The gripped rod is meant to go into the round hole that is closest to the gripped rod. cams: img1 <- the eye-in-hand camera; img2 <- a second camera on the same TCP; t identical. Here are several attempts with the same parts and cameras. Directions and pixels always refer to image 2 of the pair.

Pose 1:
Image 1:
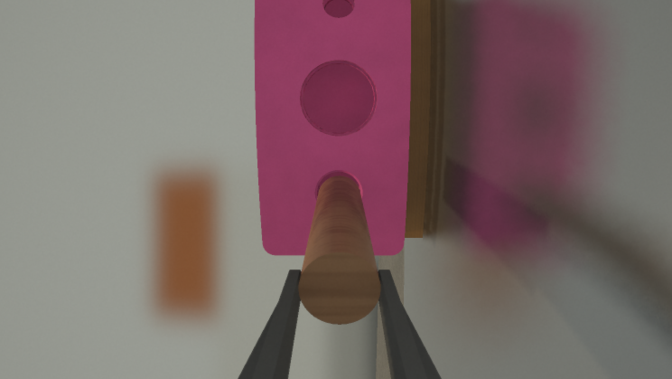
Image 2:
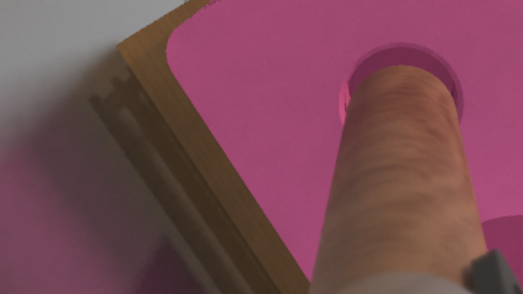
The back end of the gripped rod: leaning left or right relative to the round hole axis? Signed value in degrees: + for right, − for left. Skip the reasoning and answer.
0.0
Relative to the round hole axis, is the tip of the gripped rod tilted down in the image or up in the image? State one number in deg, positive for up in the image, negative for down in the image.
0.0
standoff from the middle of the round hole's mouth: 12 mm

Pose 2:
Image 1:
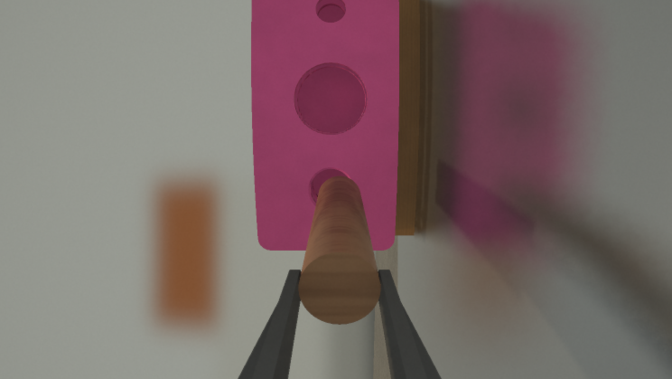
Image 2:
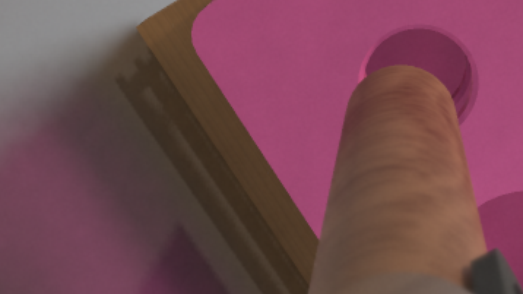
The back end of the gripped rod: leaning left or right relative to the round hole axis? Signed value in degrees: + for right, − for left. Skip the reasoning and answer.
-0.8
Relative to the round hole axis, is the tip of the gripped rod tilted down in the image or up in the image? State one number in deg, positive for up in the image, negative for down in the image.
-1.3
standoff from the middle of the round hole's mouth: 23 mm

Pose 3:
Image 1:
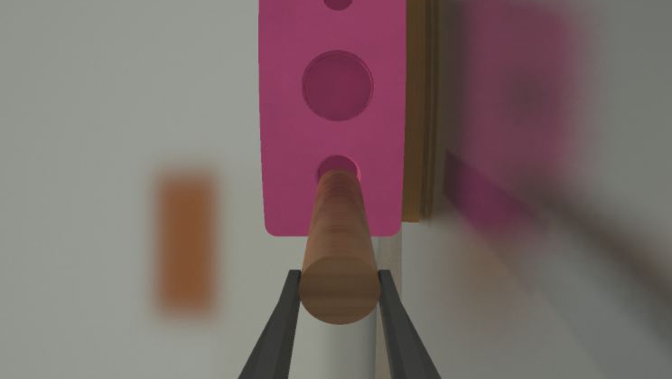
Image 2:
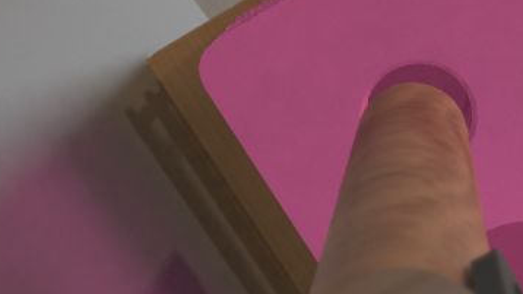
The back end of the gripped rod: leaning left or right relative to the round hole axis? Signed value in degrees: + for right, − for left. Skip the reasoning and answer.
-1.4
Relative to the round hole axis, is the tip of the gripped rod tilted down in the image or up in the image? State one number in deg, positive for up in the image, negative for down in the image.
-2.2
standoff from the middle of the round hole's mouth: 27 mm

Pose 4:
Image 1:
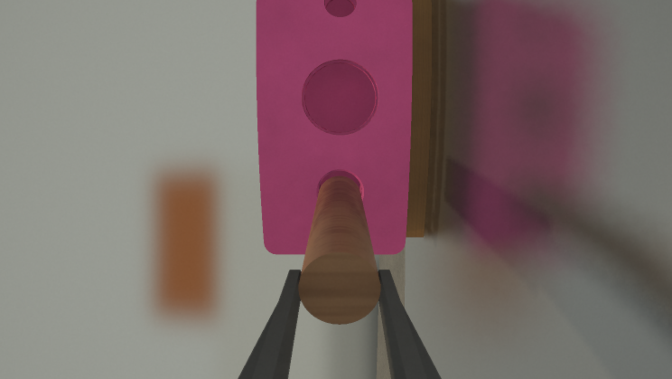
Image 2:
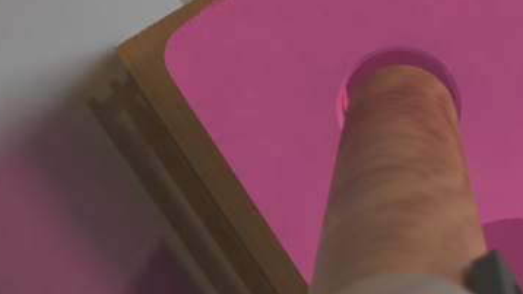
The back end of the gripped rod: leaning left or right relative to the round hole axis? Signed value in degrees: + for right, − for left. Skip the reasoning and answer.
0.0
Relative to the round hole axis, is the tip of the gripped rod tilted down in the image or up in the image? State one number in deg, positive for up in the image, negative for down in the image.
0.0
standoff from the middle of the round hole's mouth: 12 mm

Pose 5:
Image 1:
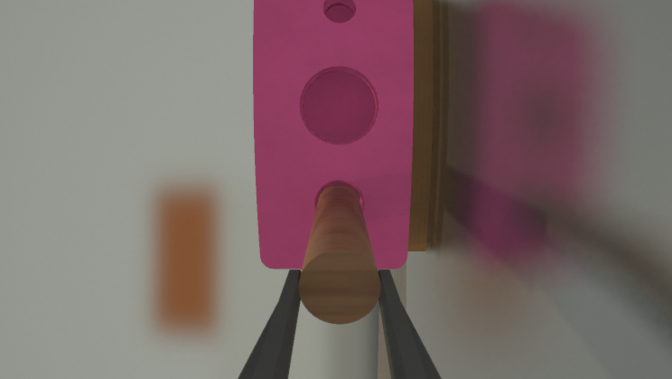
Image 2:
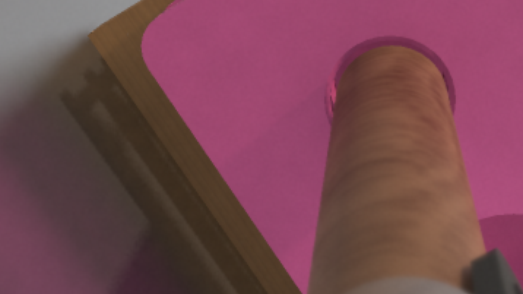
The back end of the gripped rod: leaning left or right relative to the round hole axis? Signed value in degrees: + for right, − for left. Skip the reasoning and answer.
-0.2
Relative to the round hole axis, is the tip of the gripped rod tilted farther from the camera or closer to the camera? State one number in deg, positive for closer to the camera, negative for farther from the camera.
0.2
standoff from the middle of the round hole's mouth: 1 mm
